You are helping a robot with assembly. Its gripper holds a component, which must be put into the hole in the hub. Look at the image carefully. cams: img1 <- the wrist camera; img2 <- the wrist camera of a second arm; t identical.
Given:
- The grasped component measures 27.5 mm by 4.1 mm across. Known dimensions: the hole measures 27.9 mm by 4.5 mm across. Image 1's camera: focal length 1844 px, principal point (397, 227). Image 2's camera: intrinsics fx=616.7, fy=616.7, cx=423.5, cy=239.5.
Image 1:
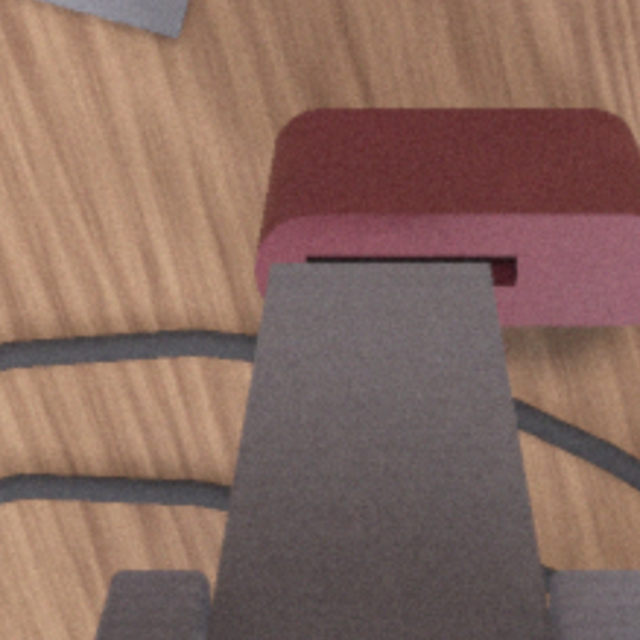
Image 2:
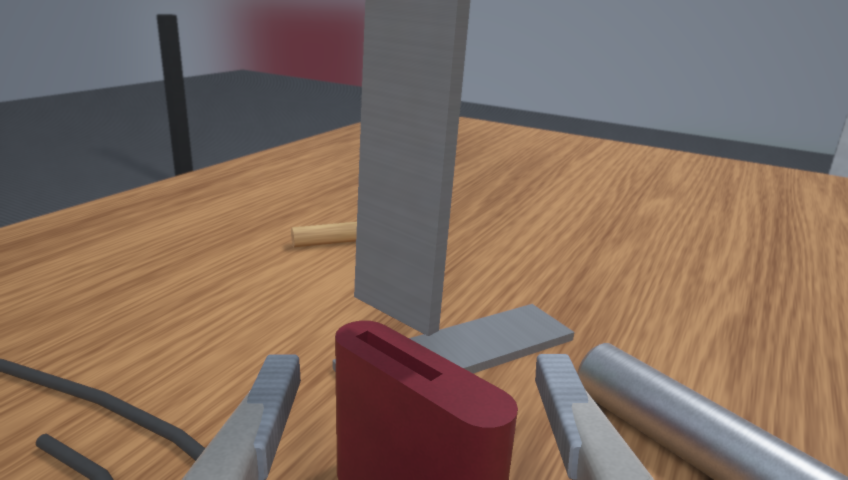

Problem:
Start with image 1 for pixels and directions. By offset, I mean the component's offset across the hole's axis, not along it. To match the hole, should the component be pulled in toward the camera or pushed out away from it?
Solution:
Pushed out

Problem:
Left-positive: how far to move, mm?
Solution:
-4.0 mm

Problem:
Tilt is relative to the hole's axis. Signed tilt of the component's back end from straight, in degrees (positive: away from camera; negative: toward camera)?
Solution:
-3°
